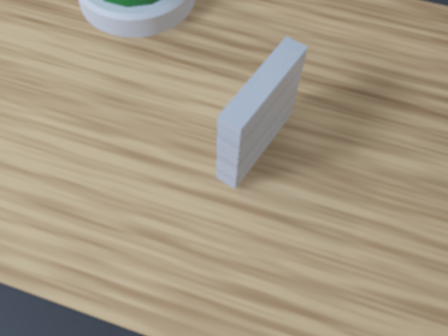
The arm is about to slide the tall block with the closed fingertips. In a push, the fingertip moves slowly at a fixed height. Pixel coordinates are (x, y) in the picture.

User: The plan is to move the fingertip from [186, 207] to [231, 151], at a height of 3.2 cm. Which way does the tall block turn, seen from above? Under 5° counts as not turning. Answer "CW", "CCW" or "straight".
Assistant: straight
